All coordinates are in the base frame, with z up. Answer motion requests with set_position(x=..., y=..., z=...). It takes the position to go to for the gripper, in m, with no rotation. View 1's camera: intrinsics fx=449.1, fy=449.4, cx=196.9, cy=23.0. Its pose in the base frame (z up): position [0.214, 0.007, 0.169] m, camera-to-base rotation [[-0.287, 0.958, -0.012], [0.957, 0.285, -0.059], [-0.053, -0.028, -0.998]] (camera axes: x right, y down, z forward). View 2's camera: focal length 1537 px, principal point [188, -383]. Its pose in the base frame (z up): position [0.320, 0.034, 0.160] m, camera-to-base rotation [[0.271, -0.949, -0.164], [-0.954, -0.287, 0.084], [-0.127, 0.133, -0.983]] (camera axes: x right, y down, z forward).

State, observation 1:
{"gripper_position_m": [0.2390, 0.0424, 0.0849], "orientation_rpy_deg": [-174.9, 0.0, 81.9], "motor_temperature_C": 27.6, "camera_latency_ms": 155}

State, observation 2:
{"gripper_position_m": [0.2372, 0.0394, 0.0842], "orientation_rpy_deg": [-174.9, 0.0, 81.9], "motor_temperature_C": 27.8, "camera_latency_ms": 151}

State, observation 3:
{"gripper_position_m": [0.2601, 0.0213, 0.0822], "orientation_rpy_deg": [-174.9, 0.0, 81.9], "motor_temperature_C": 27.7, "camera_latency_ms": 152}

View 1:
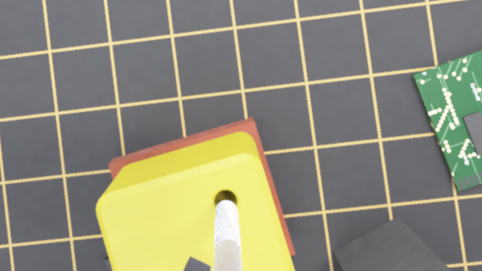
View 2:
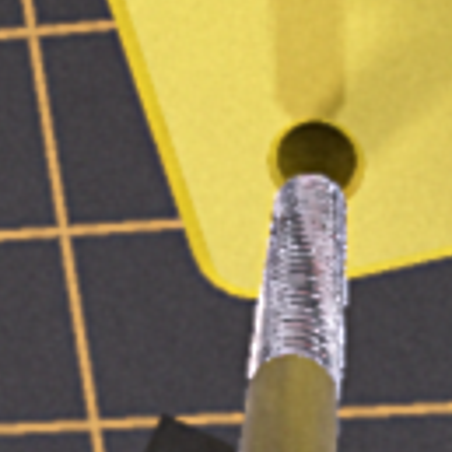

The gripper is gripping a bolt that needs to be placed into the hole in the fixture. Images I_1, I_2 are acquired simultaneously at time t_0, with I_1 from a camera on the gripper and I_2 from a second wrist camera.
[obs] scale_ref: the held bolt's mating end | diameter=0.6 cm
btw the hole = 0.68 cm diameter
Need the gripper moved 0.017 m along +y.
set_position(x=0.2601, y=0.0383, z=0.0822)
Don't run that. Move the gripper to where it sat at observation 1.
set_position(x=0.2390, y=0.0424, z=0.0849)
